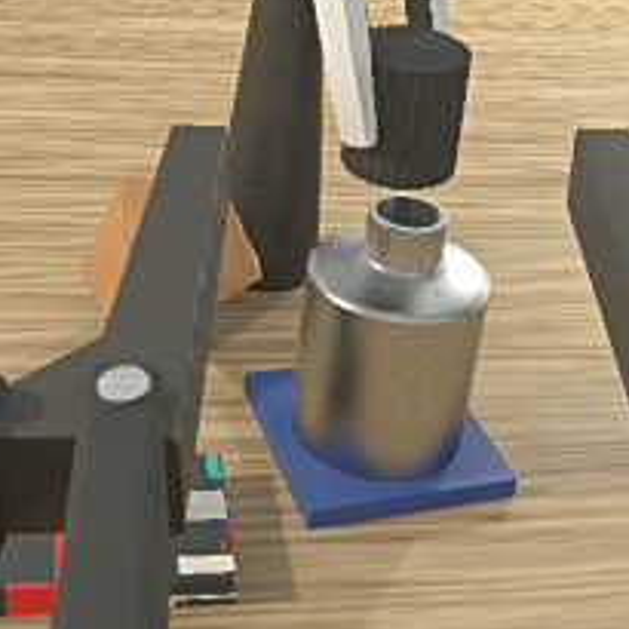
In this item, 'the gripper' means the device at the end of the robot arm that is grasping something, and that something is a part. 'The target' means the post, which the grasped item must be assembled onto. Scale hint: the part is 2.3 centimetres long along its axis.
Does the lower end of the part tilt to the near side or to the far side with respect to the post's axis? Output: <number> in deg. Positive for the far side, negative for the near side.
3

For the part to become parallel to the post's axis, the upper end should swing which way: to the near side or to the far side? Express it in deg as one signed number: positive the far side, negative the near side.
3

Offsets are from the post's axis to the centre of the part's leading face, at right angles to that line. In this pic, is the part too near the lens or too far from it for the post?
Too near

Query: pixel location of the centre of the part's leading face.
(397, 162)

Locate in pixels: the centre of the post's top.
(408, 212)

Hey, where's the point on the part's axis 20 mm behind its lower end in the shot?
(409, 64)

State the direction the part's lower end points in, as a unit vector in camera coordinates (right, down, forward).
[-0.08, 0.89, 0.44]

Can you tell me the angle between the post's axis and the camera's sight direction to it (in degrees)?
63 deg

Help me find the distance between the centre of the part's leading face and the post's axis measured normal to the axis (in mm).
5.4 mm
